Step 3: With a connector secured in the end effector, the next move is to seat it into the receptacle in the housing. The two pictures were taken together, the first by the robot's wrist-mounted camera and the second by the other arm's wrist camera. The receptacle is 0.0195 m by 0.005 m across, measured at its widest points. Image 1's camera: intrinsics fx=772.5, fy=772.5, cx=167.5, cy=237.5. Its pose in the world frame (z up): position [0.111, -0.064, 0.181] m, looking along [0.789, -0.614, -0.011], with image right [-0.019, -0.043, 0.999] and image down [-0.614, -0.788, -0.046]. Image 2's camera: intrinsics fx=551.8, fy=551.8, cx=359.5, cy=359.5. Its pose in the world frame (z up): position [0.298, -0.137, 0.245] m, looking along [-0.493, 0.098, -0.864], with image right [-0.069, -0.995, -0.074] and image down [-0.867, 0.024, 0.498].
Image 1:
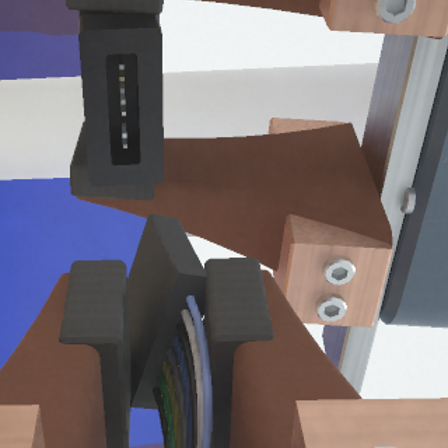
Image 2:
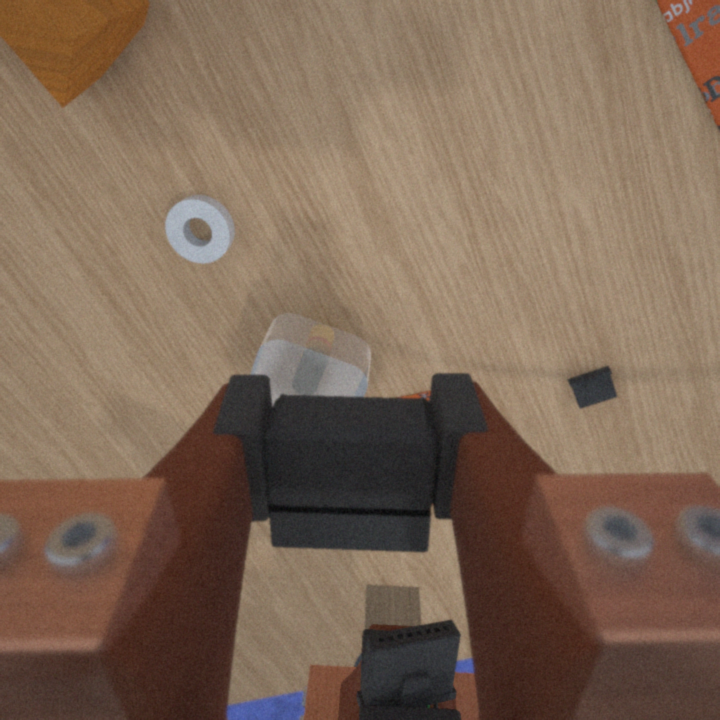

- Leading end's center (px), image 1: [144, 273]
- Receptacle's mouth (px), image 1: [123, 111]
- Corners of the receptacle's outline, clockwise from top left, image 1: [105, 54], [137, 53], [140, 164], [111, 165]
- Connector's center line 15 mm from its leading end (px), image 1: [168, 335]
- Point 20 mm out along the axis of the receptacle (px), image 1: [129, 170]
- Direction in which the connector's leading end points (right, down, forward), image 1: [-0.23, -0.49, 0.84]
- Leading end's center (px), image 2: [414, 634]
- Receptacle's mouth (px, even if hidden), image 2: [351, 523]
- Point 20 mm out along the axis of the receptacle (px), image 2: [351, 601]
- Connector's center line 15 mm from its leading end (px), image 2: [407, 691]
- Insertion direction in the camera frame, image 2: [0.01, -0.90, -0.43]
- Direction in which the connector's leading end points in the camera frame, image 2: [0.07, -0.95, -0.30]
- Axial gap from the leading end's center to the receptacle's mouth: 27.0 mm
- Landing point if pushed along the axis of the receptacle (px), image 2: [422, 531]
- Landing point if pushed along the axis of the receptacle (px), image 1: [134, 180]

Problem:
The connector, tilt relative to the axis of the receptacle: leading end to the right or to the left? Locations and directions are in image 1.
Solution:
Left

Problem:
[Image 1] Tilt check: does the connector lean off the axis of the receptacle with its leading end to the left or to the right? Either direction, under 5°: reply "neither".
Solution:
Left

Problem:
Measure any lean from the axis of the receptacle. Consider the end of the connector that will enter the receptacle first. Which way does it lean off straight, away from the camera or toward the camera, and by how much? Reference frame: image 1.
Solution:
Away from the camera, 3°

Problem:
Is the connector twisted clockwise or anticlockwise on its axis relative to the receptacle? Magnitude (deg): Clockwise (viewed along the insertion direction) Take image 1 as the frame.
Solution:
Clockwise, 19°

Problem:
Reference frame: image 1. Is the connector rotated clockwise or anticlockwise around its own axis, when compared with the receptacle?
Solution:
Clockwise

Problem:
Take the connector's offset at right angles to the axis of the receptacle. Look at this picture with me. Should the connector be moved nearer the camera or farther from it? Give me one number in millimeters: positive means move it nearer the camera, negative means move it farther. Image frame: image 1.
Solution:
+12.8 mm

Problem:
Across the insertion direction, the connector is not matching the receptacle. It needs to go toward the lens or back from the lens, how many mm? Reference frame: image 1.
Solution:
Toward the lens, 12.8 mm.

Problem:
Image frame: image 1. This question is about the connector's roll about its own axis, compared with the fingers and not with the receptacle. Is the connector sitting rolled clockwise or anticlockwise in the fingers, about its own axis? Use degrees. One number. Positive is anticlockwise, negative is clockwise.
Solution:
-18
